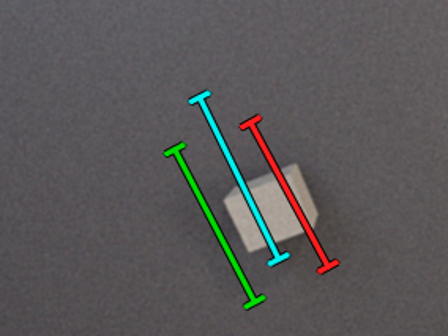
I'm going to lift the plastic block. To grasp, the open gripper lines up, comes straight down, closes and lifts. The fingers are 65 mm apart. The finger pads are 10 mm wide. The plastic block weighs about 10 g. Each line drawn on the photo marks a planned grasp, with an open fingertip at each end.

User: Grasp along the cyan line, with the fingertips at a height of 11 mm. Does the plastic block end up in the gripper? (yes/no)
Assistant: yes
